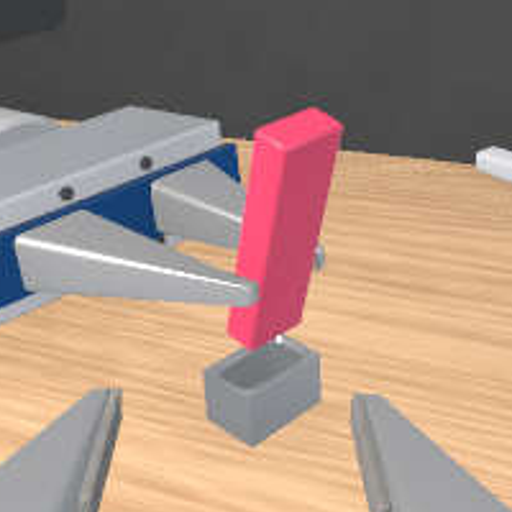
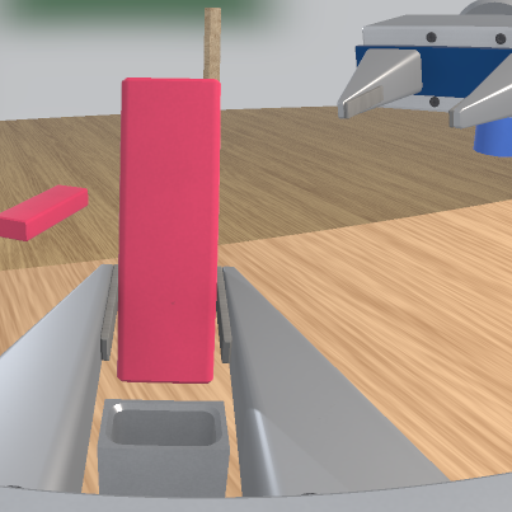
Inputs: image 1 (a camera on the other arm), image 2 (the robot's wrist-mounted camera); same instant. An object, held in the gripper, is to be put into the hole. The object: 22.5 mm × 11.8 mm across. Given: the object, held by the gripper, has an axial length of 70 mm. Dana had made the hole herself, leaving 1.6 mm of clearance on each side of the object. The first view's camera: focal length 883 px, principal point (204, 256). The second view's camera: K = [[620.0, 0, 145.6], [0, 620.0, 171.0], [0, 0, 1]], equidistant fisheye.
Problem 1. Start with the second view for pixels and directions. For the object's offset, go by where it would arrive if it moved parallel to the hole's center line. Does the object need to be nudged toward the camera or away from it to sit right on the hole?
Toward it
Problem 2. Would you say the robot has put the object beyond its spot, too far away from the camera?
Yes
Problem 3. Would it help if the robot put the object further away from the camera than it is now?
No
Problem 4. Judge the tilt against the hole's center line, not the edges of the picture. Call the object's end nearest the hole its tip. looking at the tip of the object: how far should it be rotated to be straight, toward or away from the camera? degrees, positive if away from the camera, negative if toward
+14°
